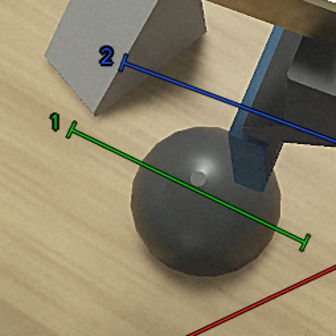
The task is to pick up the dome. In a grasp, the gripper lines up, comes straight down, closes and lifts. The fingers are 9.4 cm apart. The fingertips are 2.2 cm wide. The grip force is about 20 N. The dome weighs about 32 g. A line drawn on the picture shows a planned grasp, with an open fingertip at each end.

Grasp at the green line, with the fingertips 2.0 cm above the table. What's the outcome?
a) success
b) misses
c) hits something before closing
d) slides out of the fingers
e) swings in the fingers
d
